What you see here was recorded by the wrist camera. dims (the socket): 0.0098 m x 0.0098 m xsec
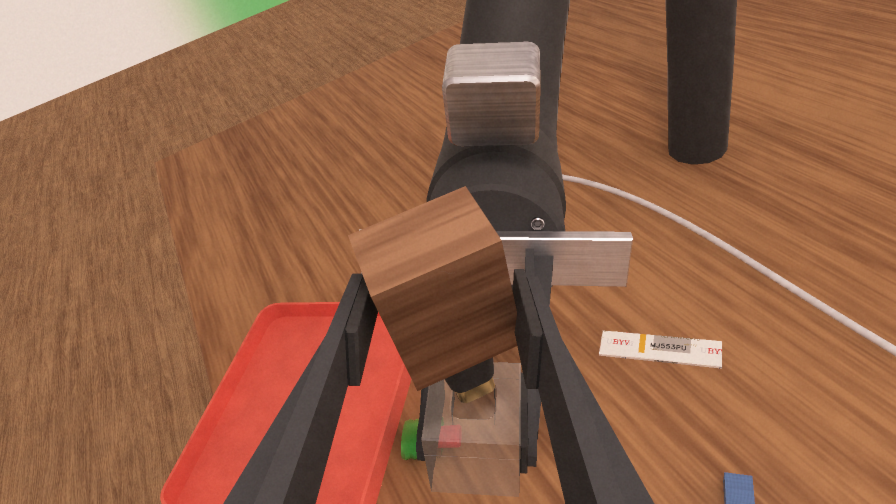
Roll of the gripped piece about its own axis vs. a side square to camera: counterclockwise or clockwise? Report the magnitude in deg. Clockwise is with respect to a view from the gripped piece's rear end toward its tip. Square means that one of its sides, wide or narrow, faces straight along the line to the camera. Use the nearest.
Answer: Counterclockwise, 5 deg
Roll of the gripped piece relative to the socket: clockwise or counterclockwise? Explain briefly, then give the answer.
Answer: Across its tip, its midline runs from (456, 390) to (489, 375)
Matched to the socket, that would run from (454, 383) to (490, 382)
So it's rolled about 25° counterclockwise
So: Counterclockwise
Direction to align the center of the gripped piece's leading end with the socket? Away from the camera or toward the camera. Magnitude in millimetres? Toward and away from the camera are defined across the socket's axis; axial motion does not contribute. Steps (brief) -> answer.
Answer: Tip at (472, 382), socket at (473, 398)
Gap along the axis ≈ 3.4 mm
Pushed straight in, it lands at (473, 391)
Its miss has a component of 7.4 px away from the camera
Scale that way ≈ 3.79 px/mm
Offset = 7.4 / 3.79 = 2.0 mm
So: Toward, 2.0 mm
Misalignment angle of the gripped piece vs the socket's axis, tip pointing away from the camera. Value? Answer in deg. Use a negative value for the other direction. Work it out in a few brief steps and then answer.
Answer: If it were straight, the gripped piece would be seen about 35° from end-on
It's seen about 32° from end-on
Its rear end leans 35 - 32 = 3° toward the camera, so its tip points away from the camera
So: +3
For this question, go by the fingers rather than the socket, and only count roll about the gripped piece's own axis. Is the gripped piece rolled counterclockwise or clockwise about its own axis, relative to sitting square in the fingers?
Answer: Counterclockwise
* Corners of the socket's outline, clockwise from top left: (453, 379), (495, 381), (494, 419), (449, 417)
